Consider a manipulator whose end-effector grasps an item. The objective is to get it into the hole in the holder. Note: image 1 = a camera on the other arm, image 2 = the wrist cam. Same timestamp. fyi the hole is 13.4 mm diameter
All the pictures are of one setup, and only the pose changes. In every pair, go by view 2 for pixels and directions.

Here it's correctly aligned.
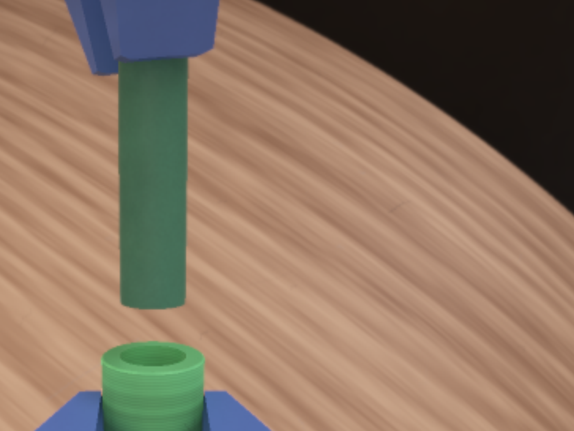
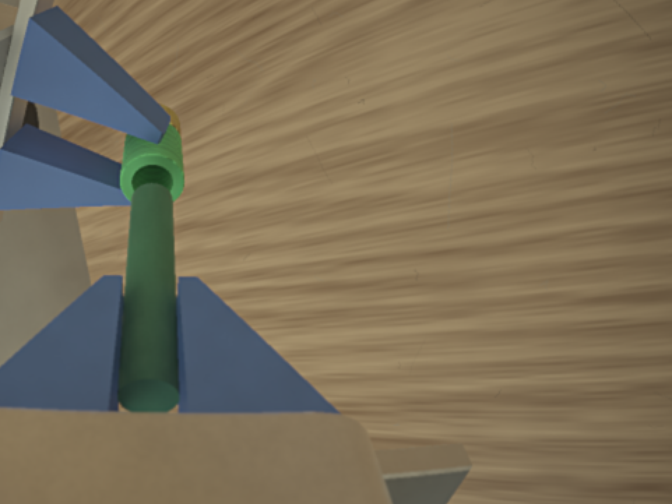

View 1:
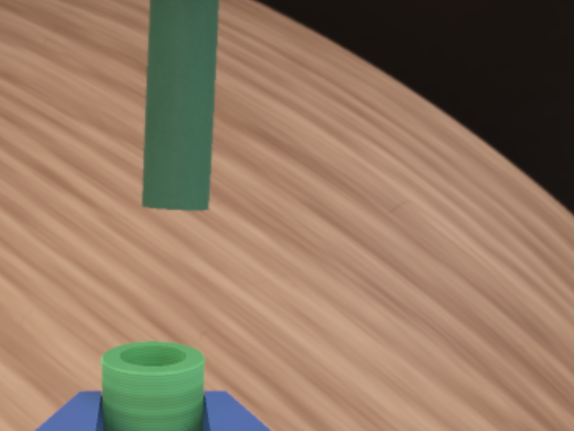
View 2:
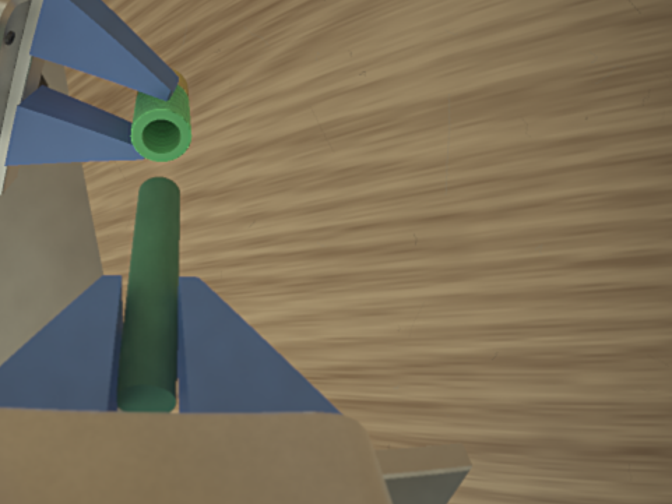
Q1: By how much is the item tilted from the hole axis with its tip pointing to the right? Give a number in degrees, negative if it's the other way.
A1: 1

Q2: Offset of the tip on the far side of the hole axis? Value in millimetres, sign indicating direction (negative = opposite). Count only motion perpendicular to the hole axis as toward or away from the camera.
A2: 4

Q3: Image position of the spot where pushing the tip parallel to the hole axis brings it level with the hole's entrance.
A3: (160, 147)

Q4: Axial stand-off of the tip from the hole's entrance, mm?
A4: 29 mm

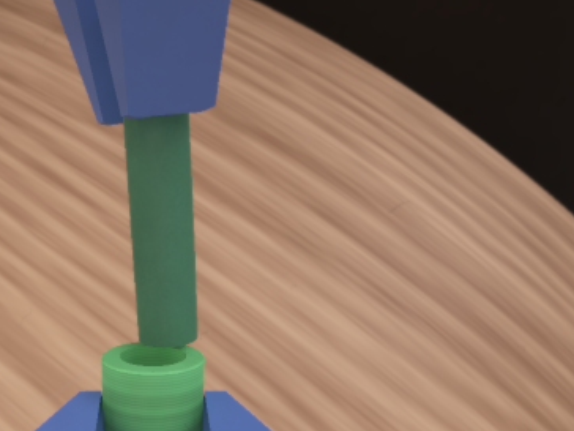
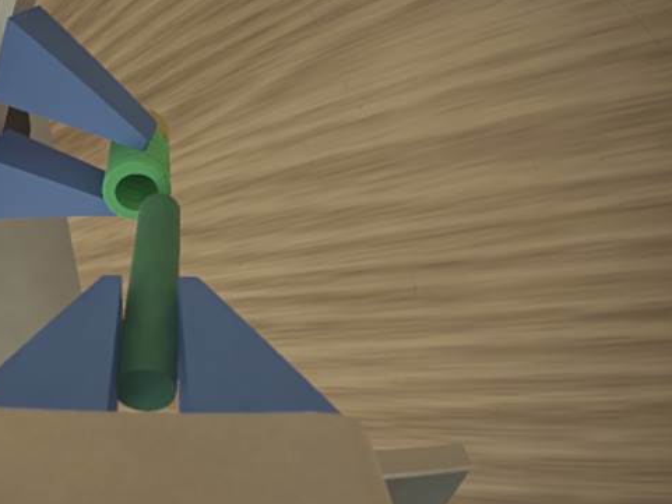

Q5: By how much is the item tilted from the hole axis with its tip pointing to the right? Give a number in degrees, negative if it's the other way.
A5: 3

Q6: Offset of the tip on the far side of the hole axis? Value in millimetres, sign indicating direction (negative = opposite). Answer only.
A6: 6

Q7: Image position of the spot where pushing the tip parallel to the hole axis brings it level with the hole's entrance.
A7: (159, 209)

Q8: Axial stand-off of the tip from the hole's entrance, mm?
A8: 1 mm
